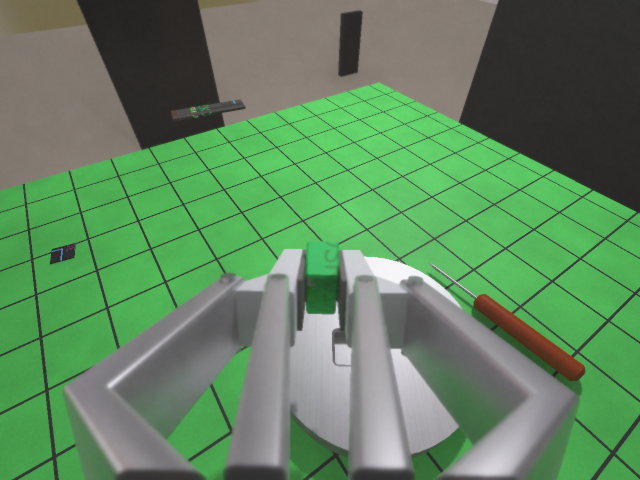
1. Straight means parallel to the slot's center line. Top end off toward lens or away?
toward

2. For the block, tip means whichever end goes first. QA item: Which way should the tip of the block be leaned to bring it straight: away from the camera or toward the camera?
The tip should be leaned 3.0° toward the camera.

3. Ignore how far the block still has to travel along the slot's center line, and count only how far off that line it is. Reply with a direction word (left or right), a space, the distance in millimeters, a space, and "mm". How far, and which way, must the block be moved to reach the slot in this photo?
right 14.6 mm
